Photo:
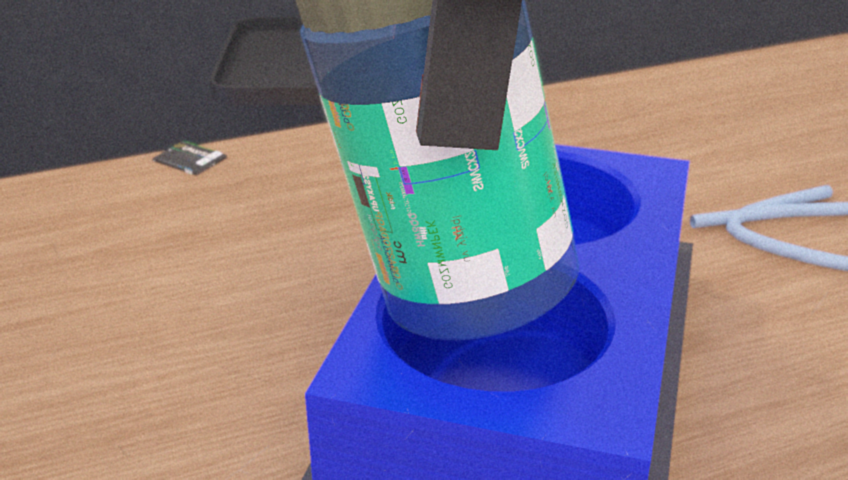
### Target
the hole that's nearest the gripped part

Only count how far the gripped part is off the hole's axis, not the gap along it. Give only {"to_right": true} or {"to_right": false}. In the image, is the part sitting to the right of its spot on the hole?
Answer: {"to_right": false}
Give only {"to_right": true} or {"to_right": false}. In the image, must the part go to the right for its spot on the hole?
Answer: {"to_right": true}
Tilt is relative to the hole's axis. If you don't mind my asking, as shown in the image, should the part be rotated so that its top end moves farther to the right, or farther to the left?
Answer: Its top end should move 14° farther to the right.
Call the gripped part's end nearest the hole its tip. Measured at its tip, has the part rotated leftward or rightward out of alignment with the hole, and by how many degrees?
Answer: Rightward, 14°
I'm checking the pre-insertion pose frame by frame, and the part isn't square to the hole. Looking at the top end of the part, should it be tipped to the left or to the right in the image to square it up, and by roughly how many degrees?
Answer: To the right, about 14°
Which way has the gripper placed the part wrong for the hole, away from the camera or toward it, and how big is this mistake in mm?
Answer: Away from the camera, 3.6 mm.
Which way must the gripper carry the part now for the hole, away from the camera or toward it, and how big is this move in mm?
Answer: Toward the camera, 3.6 mm.
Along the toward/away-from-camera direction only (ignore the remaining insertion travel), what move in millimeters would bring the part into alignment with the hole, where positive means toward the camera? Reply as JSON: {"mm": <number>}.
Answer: {"mm": 3.6}
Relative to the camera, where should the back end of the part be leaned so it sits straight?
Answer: Toward the camera
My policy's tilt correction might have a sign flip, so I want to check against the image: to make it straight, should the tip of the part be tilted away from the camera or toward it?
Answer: The tip should be tilted away from the camera.
